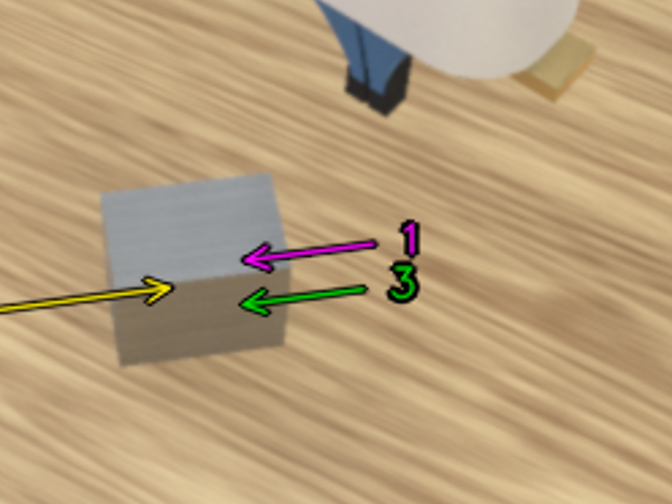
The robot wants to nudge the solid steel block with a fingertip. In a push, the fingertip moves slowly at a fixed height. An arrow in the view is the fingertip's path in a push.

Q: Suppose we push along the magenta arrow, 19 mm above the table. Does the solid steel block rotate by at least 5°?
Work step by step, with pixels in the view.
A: The push goes from (373, 244) to (246, 260).
In the view, it goes mostly left.
The center of mass is at (194, 271). Projected to the push's height, it's at (194, 266).
The push's line passes through the center of mass.
Pushing left, through the center of mass, slides it with almost no turn.
Answer: No
